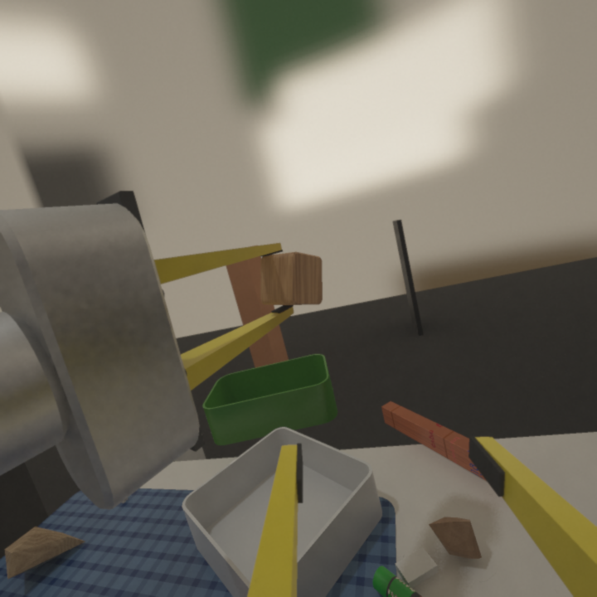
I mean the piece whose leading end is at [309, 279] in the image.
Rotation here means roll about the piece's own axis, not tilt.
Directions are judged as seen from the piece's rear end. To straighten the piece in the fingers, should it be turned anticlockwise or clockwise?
clockwise

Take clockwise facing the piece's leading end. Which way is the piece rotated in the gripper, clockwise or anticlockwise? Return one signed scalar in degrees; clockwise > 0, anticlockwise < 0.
+17

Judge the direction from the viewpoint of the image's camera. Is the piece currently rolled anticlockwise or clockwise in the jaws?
clockwise
